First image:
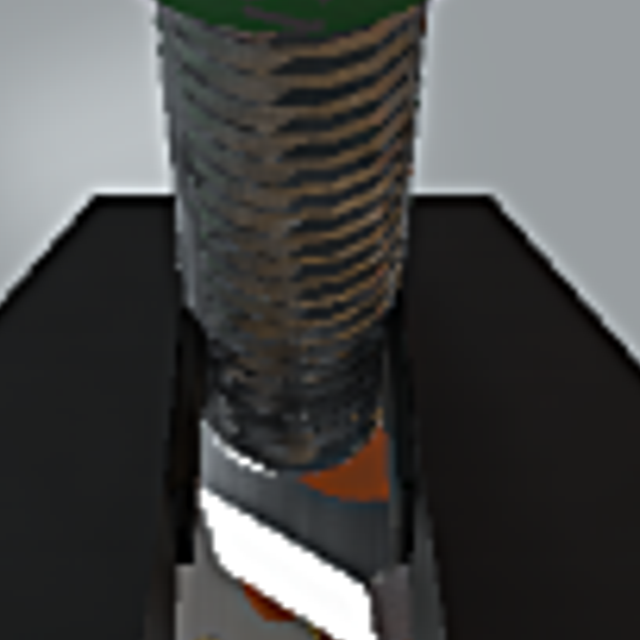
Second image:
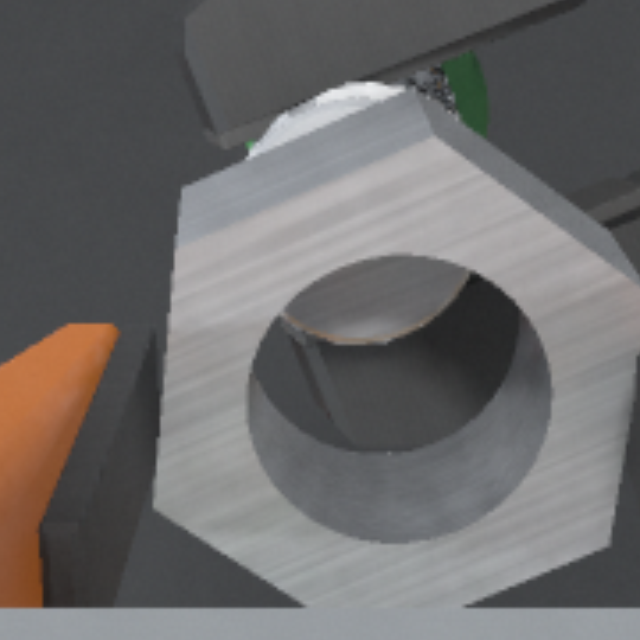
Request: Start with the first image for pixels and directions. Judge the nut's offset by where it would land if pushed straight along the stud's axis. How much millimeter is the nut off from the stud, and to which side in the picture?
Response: 5.7 mm to the right

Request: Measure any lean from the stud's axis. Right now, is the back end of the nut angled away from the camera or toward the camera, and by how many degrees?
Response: Toward the camera, 2 degrees

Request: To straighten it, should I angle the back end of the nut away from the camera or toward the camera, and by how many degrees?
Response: Away from the camera, 2 degrees

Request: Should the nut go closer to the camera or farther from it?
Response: Closer

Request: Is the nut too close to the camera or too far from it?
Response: Too far

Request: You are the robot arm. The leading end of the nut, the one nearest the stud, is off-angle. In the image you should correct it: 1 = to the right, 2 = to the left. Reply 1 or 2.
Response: 1
